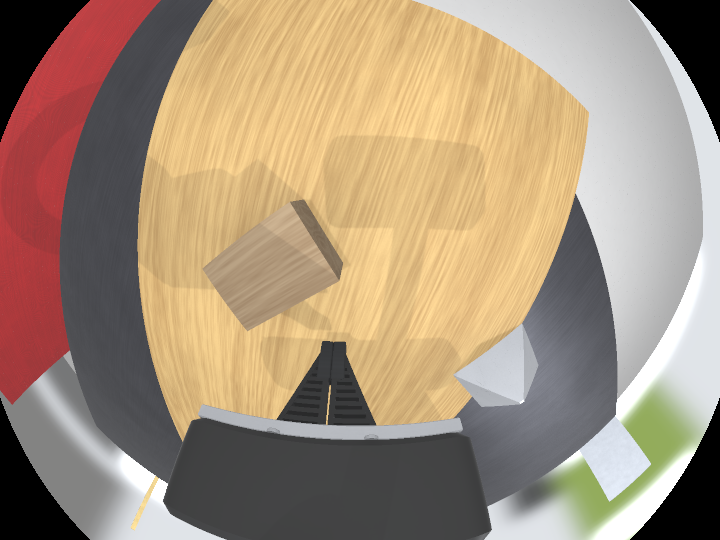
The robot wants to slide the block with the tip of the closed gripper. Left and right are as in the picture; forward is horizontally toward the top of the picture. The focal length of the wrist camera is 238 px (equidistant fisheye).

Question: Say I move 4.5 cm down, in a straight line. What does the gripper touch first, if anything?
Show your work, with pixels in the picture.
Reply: Path of the gripper's tip: [334, 345] to [340, 306]
Height above the table: 0.9 cm to -3.6 cm
After 0.9 cm, a finger hits the table at [326, 339].
Answer: The table

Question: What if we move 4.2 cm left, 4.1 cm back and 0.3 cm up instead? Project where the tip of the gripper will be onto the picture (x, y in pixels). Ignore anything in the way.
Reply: [272, 394]

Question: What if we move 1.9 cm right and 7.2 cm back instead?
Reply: [367, 422]

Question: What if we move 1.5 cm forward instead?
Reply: [332, 320]
